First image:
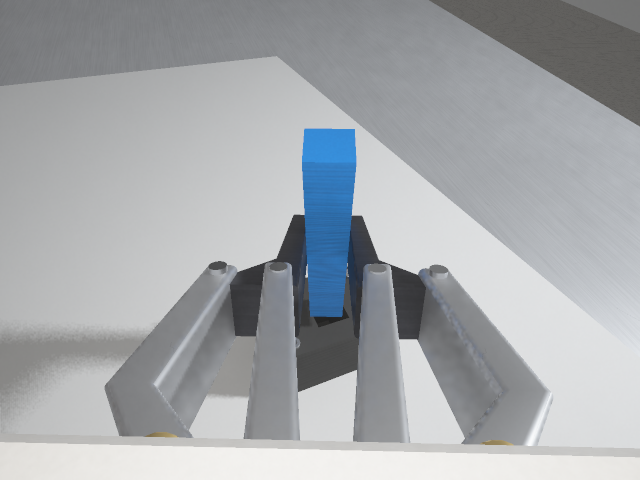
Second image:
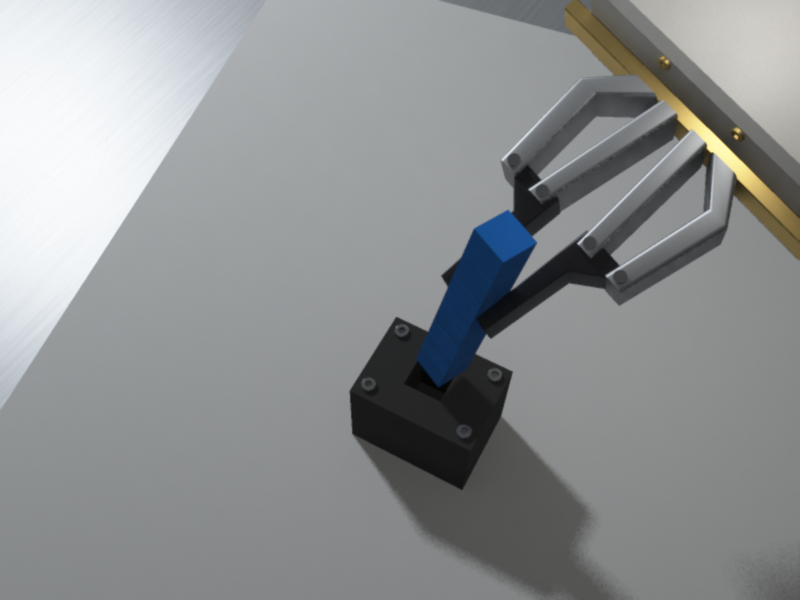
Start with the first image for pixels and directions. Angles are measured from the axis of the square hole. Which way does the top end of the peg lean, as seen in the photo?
Left

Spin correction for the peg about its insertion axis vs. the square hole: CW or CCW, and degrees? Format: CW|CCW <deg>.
CCW 24

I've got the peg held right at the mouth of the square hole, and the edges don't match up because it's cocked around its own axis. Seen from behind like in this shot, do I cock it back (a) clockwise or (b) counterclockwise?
b

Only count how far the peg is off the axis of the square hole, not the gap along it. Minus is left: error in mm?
-1.1 mm

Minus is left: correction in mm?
1.1 mm

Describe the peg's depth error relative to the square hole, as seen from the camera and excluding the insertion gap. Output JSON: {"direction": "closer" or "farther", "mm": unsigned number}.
{"direction": "closer", "mm": 3.4}

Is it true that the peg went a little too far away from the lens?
No

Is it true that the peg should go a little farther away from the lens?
Yes

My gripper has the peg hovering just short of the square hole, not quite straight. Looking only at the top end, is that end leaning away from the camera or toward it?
Toward the camera.

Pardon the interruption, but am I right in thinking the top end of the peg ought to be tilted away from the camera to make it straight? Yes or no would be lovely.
Yes

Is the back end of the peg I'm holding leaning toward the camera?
Yes.
